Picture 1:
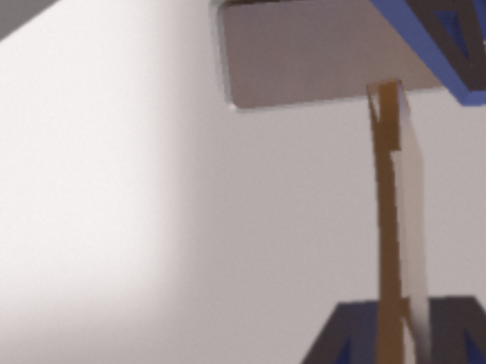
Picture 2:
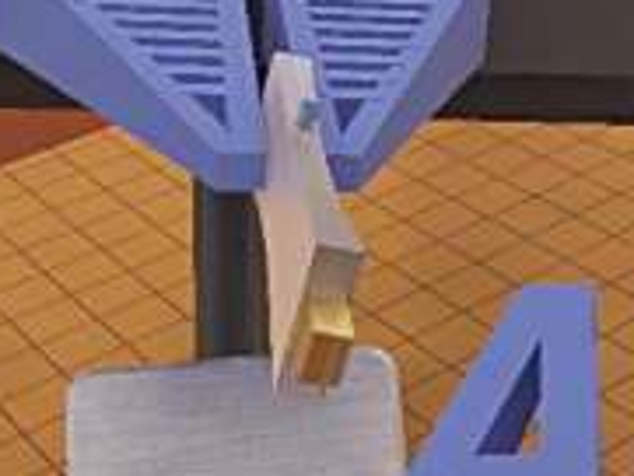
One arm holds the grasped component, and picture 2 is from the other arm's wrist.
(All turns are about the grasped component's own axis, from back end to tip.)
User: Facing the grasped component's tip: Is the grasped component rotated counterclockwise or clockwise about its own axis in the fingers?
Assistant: clockwise
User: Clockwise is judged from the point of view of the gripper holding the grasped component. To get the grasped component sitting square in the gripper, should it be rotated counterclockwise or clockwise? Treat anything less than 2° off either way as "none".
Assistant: clockwise
